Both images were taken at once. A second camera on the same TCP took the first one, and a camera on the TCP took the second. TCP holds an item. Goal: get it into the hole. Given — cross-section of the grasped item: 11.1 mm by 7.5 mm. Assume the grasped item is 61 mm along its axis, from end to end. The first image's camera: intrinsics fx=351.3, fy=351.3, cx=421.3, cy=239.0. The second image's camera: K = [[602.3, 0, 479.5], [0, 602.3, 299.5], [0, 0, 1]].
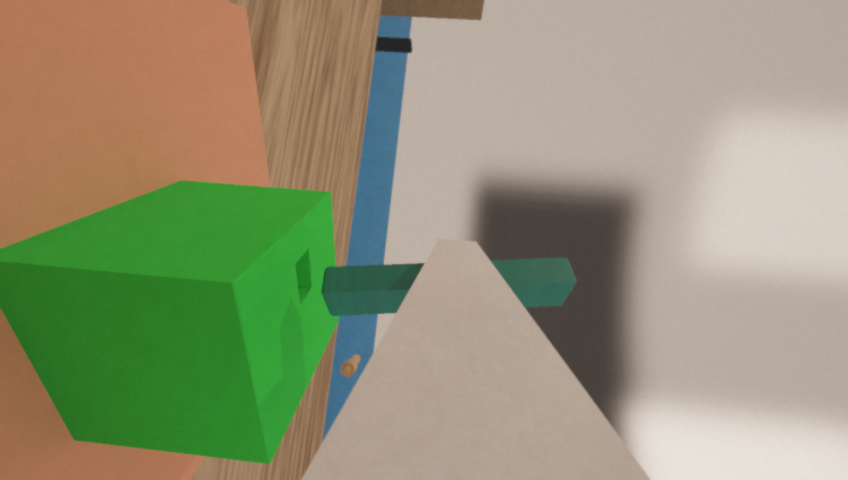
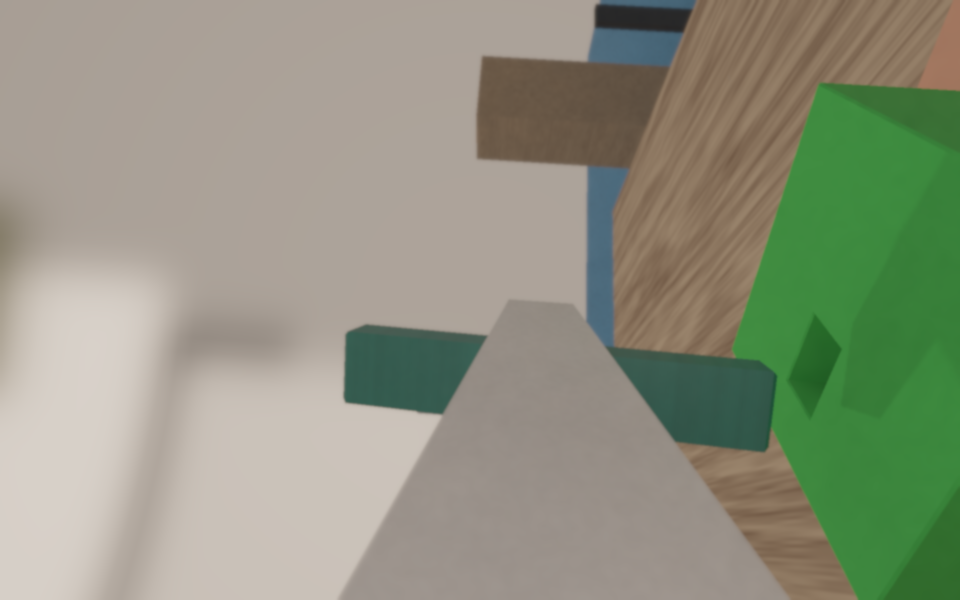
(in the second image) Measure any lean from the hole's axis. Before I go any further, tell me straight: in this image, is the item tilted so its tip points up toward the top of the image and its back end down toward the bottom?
No
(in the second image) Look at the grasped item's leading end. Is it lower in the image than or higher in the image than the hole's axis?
Lower
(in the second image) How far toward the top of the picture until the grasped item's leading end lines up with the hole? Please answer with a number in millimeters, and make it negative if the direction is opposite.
6.1
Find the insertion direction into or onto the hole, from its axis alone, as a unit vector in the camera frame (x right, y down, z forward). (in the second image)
[1.00, 0.07, -0.03]
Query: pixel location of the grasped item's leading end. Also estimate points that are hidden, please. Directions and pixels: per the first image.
(326, 292)
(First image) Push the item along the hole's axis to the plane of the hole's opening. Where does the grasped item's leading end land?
(291, 288)
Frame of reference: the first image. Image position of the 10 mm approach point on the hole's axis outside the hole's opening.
(340, 279)
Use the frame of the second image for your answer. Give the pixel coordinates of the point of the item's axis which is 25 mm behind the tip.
(584, 386)
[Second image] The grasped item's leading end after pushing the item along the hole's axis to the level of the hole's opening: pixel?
(832, 410)
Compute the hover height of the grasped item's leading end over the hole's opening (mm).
9.1
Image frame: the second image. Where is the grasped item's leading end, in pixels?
(766, 405)
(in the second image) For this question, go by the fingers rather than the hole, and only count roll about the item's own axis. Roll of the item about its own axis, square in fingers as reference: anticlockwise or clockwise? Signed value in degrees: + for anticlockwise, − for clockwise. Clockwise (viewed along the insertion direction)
21
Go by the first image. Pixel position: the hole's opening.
(304, 276)
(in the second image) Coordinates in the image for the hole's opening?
(811, 365)
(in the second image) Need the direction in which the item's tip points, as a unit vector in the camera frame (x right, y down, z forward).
[0.98, 0.08, -0.18]
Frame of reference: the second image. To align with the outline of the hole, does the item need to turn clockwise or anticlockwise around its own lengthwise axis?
Clockwise
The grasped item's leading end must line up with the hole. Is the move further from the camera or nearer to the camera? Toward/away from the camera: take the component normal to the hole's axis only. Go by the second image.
Further
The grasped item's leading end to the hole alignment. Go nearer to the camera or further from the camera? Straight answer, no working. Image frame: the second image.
Further
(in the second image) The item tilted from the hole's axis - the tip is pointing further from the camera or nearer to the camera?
Nearer
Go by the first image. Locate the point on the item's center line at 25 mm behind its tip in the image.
(426, 287)
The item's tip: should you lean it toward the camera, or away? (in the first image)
away
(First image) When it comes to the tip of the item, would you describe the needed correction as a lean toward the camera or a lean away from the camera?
Away
